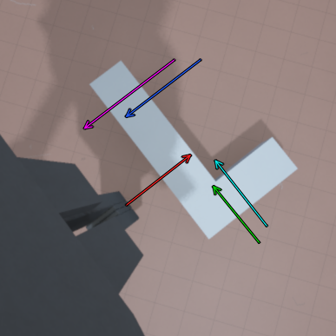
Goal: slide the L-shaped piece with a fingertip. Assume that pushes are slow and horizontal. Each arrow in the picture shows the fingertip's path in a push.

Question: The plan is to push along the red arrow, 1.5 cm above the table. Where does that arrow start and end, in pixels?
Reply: From [126, 204] to [190, 155]

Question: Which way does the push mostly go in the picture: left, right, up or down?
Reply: right

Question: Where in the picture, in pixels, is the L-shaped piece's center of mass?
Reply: [189, 157]

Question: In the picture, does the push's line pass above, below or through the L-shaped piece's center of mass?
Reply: Through it

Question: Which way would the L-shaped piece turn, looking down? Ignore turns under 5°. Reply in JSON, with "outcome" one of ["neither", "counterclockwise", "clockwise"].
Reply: {"outcome": "neither"}
